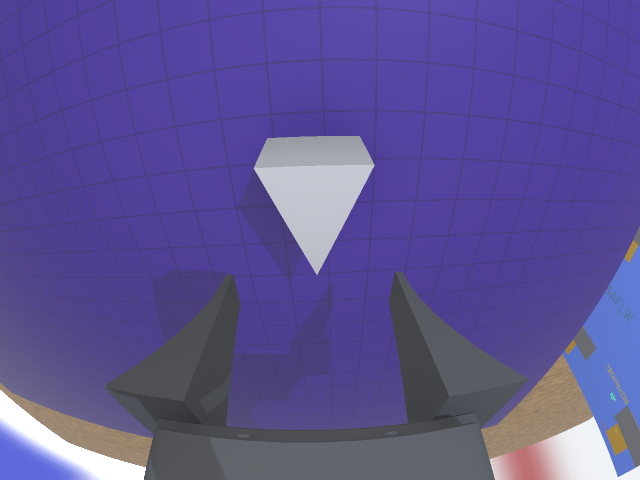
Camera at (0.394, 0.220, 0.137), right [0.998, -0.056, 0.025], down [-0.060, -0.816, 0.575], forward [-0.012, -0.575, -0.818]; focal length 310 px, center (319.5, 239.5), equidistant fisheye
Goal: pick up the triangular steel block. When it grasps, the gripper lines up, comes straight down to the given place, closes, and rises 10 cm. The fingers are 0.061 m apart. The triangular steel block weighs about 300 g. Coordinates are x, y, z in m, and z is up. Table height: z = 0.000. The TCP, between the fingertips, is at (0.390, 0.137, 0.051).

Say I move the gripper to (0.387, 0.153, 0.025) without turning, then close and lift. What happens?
It's held firmly, and lifts cleanly.

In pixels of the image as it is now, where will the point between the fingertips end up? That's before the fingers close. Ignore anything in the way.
(303, 216)

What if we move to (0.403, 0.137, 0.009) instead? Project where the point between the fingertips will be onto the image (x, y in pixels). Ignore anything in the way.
(340, 227)

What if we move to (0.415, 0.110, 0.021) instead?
(366, 282)

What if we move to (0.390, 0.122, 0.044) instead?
(317, 301)

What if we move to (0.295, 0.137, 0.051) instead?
(111, 293)
